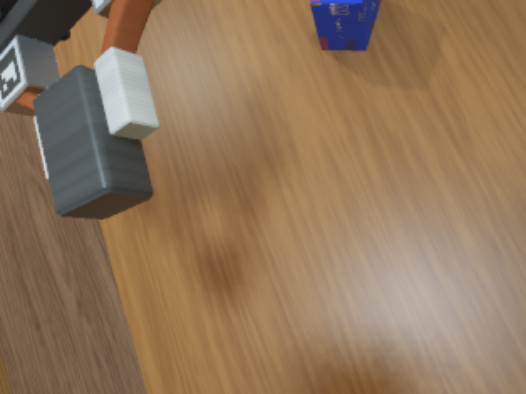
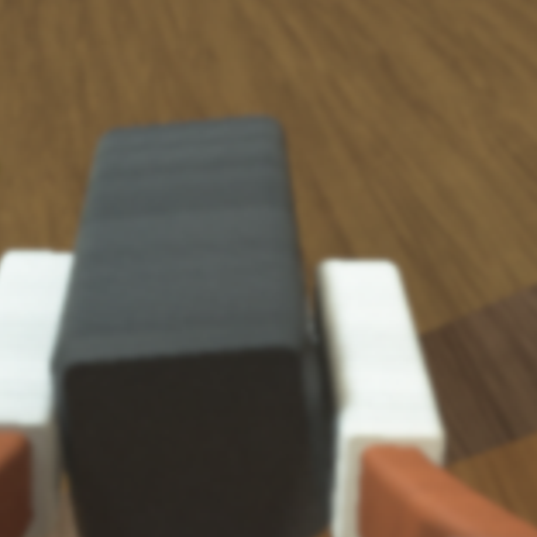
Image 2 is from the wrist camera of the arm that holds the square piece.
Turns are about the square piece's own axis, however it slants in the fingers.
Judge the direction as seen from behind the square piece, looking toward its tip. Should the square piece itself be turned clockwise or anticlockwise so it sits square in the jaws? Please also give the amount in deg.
clockwise, 7.5°
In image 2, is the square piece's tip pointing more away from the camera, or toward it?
away
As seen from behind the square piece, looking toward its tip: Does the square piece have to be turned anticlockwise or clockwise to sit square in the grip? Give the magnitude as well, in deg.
clockwise, 7.5°
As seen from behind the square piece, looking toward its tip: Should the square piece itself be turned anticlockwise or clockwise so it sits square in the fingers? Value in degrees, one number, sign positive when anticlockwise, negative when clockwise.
-7.5
